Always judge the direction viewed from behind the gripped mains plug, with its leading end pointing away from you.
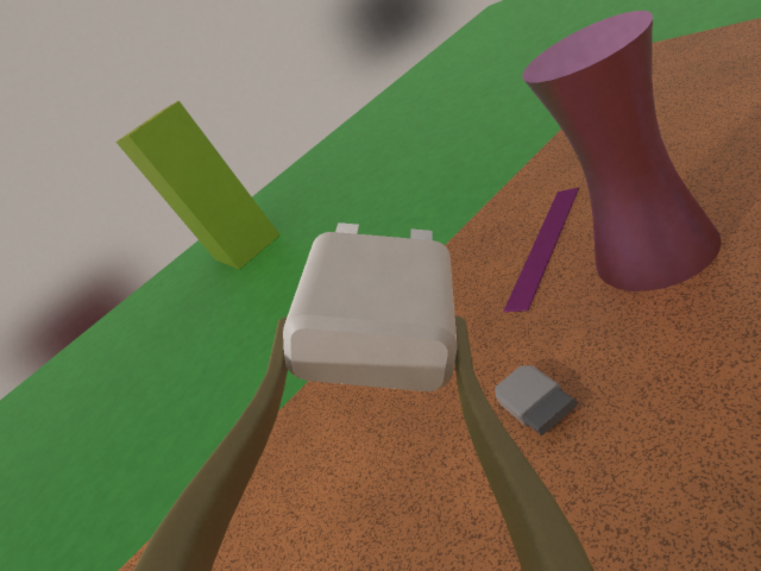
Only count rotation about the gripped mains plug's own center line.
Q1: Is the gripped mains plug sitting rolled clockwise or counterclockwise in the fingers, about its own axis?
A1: Clockwise
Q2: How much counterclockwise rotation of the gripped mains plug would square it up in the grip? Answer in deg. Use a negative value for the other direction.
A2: 4
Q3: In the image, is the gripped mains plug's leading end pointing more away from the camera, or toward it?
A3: Away
